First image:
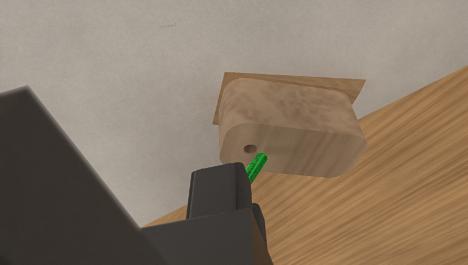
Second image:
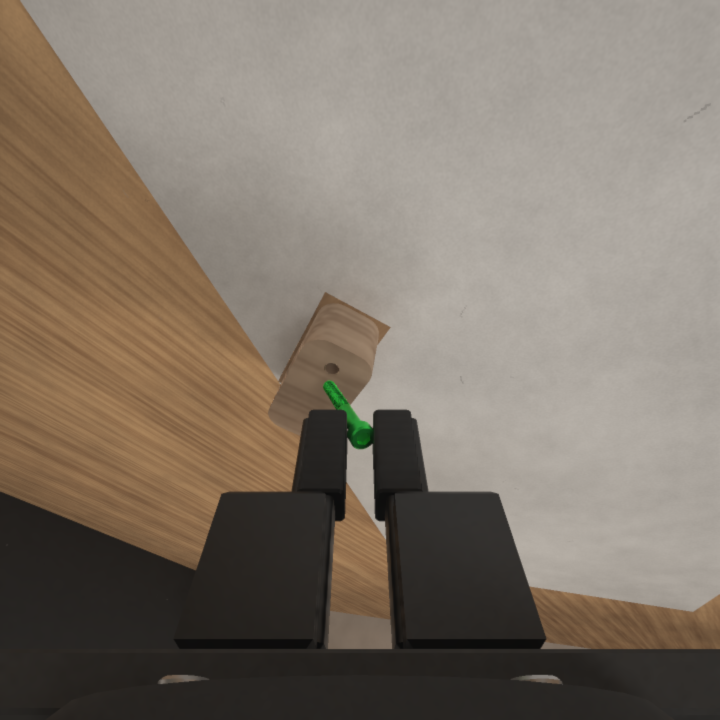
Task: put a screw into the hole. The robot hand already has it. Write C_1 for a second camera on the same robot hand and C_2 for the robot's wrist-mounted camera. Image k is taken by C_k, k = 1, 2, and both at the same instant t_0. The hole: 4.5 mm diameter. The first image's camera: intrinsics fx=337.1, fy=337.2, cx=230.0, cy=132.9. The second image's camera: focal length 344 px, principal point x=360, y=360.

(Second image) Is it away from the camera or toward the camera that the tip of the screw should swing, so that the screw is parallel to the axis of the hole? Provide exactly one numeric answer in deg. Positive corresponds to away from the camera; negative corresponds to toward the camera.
-28
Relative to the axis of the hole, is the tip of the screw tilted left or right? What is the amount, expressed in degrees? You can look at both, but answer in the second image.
left, 20°
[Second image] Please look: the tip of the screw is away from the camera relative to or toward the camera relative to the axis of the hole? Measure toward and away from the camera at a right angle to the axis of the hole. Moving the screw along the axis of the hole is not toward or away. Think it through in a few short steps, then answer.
The second image: tip at x=328, y=385, hole at x=331, y=369
The first image: tip at x=262, y=157, hole at x=250, y=149
Let g be the gap along the axis, d the offset away from the second image's camera, and s the offset to the right in the second image
s ≈ 0.7 mm
In the second image it looks 5.3 mm out along the axis: 0.68 g + 0.73 d = 5.3
In the first image it looks 3.5 mm across the axis (right is positive): 0.99 d + 0.1 s = 3.5
Solving: g = 4.1 mm, d = 3.5 mm
Final answer: away
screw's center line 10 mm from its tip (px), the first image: x=251, y=172
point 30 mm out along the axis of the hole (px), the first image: x=258, y=234
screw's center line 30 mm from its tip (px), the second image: x=359, y=433
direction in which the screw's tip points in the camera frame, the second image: [-0.33, -0.31, 0.89]
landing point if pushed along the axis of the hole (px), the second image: x=331, y=377
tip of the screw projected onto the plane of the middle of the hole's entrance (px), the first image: x=261, y=147
